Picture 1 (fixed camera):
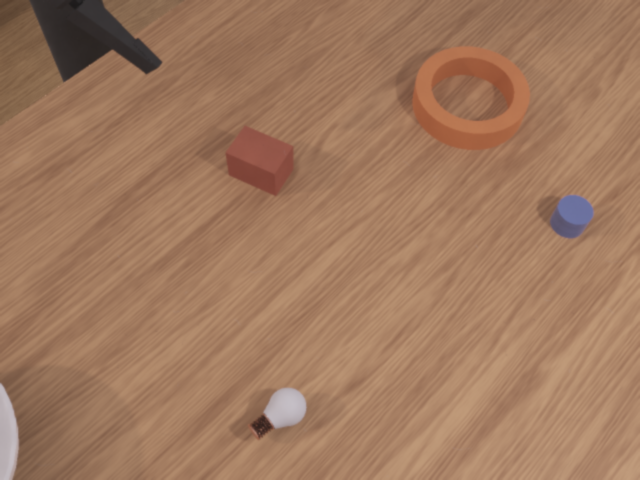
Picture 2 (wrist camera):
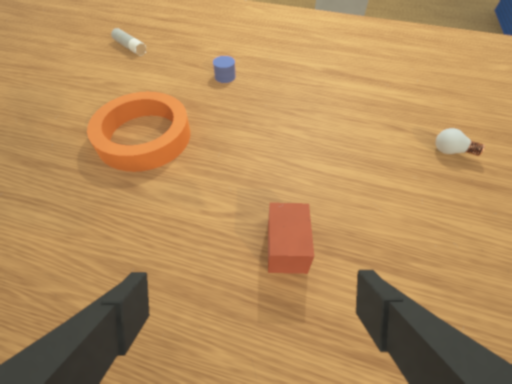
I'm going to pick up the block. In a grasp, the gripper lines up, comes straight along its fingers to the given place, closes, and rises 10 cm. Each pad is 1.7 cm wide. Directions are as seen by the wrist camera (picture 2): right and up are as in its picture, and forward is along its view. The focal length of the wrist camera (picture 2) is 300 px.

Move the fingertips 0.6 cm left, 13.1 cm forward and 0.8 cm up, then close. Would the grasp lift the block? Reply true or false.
false

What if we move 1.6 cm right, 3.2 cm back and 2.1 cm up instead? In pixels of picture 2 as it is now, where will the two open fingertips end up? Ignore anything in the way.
[162, 262] and [439, 259]

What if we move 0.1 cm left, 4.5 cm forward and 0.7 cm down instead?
[176, 280] and [328, 278]

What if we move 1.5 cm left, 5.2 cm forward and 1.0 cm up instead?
[154, 247] and [302, 245]

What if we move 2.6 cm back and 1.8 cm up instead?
[121, 265] and [381, 262]
